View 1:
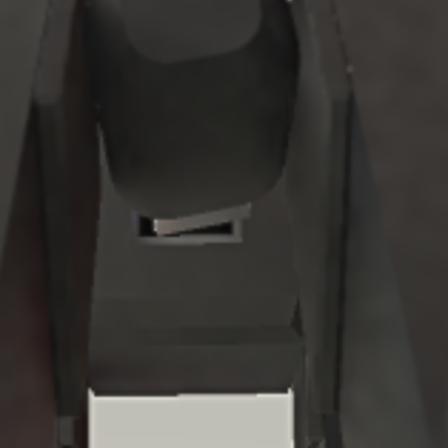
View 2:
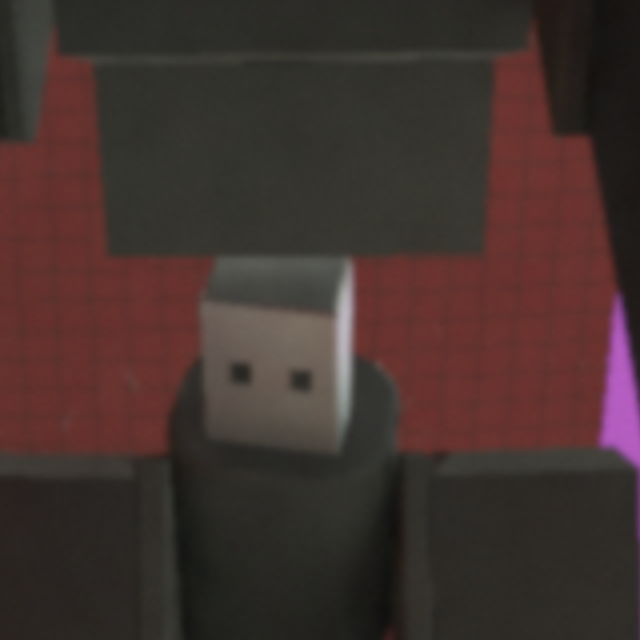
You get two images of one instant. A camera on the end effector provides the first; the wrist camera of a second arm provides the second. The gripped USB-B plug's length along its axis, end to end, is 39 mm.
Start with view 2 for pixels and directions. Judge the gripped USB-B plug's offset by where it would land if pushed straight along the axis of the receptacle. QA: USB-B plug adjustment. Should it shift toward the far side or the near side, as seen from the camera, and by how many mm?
Far side, 1.7 mm
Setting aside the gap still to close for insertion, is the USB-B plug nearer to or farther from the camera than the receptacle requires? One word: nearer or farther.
nearer
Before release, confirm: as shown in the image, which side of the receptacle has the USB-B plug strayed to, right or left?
Left
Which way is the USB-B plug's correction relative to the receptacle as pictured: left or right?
Right
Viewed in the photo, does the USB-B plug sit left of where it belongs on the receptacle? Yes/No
Yes
